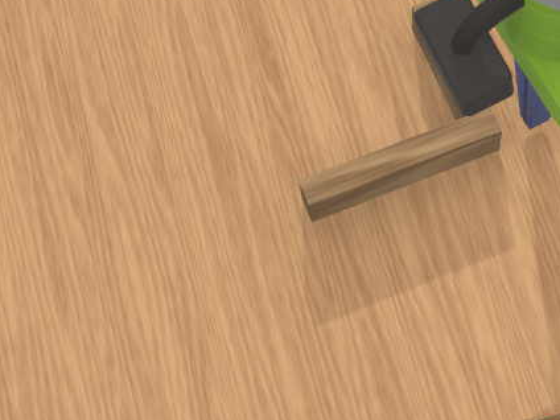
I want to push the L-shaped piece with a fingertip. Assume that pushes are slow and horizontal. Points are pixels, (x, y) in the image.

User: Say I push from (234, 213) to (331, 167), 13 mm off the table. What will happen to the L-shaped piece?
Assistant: It slides along with almost no turn.
